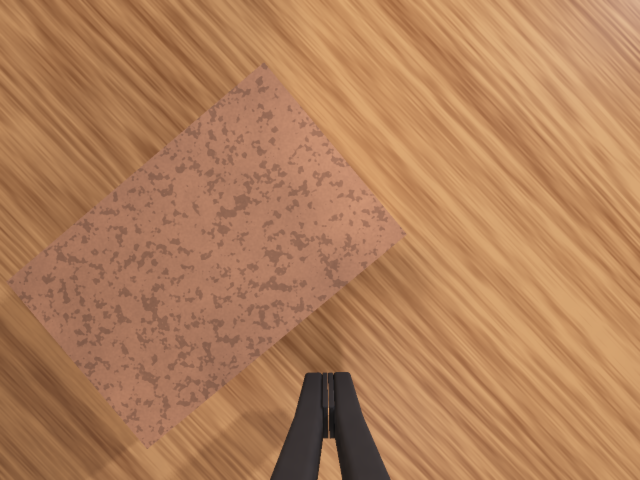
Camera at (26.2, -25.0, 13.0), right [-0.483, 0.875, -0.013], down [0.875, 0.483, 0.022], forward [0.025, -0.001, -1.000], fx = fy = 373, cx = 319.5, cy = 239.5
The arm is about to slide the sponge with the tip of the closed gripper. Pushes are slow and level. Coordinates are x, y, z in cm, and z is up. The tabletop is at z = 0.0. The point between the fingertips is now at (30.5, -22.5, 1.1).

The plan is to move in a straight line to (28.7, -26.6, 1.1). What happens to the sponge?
It slides along with almost no turn.

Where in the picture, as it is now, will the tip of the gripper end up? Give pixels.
(243, 277)
